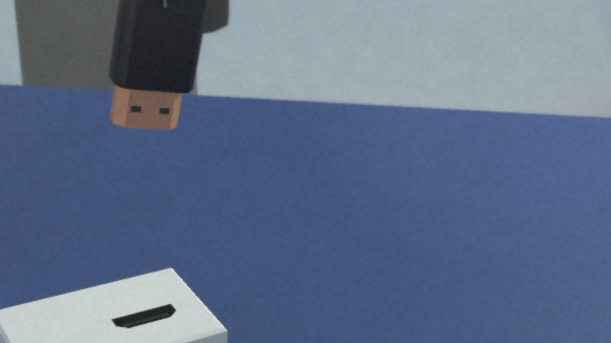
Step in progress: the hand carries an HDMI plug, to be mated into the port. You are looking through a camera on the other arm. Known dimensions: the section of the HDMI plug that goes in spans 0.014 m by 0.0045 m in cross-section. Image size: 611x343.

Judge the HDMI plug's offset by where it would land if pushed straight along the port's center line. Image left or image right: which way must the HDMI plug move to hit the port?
Image left
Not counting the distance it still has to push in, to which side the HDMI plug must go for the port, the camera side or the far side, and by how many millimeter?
To the camera side, 5.9 mm.
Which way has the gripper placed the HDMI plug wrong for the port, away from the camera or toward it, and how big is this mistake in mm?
Away from the camera, 5.9 mm.
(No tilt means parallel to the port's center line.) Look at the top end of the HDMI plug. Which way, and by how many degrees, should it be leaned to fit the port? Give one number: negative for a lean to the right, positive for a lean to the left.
+11°
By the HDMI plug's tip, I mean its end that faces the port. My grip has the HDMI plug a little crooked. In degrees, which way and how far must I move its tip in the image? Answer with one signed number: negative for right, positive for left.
-11°
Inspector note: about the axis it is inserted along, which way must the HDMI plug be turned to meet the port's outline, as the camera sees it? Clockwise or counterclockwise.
counterclockwise
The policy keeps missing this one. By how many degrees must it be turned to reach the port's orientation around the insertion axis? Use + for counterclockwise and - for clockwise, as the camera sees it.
7°
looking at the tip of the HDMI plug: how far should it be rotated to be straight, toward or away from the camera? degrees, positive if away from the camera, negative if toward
+2°
